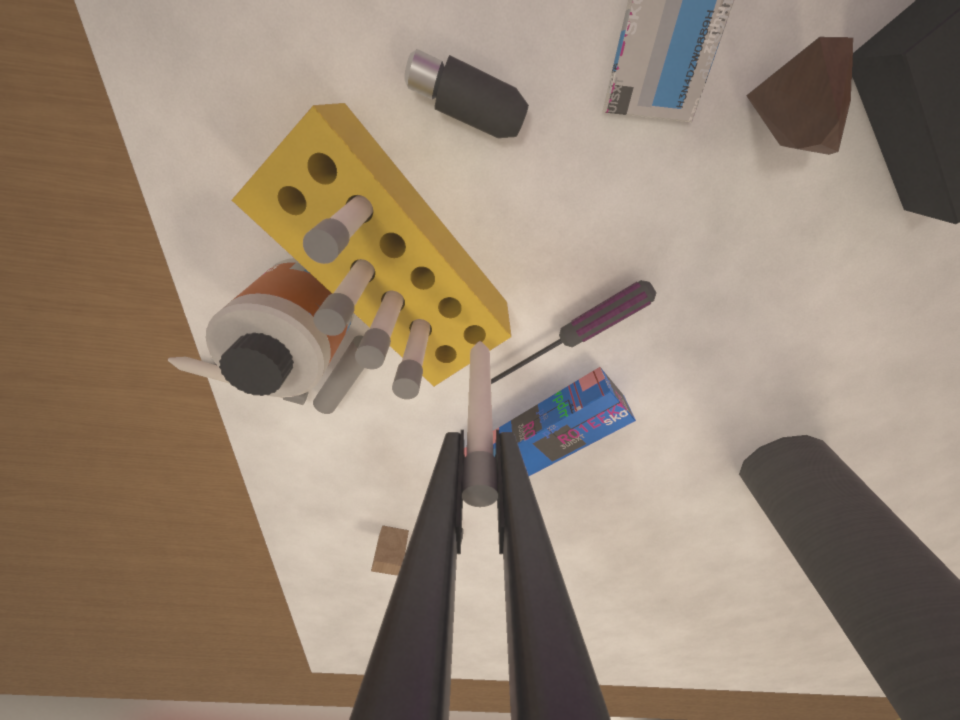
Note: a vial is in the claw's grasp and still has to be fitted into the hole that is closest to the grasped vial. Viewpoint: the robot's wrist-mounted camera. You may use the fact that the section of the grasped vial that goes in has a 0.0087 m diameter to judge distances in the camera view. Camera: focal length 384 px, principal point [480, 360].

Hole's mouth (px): [474, 334]

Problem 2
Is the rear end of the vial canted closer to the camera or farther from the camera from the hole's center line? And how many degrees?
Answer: 0.0°

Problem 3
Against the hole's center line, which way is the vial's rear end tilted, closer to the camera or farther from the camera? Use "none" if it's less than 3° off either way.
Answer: none
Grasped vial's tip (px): [480, 343]

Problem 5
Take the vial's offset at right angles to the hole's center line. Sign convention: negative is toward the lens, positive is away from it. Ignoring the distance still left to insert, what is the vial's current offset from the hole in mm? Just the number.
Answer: -1.5

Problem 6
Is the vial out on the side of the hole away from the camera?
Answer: No
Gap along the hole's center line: 10.0 mm
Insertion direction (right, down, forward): [0.00, -0.57, 0.82]
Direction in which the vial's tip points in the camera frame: [0.00, -0.57, 0.82]
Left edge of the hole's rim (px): [463, 334]
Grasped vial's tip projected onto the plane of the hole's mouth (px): [480, 332]
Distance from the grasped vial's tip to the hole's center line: 3.0 mm
